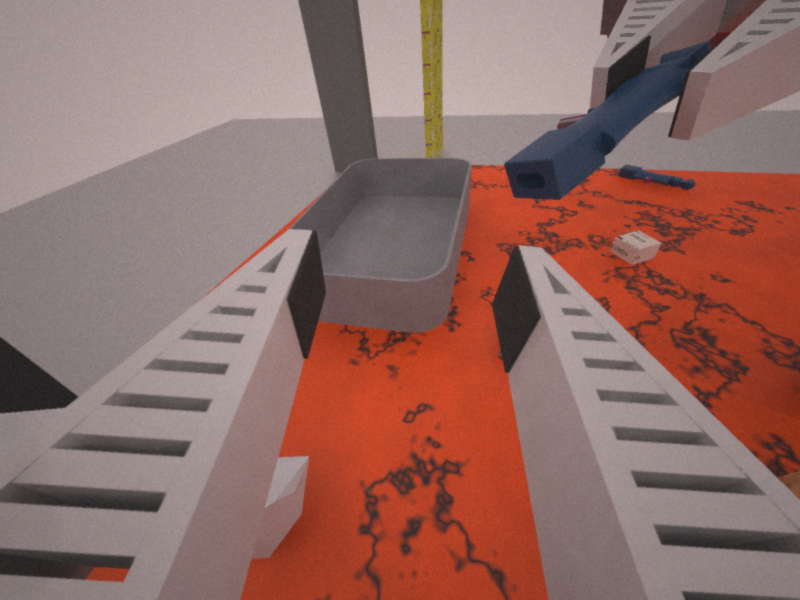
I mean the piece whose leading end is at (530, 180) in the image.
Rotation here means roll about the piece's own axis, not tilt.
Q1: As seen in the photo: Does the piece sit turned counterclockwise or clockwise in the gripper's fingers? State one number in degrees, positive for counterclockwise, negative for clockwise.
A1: 17
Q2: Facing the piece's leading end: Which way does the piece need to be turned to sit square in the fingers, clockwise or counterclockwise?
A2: clockwise
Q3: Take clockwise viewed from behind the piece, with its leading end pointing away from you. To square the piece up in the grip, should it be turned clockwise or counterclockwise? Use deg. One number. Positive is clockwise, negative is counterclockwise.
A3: -17
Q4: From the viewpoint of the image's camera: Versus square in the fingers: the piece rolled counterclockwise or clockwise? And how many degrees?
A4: counterclockwise, 17°
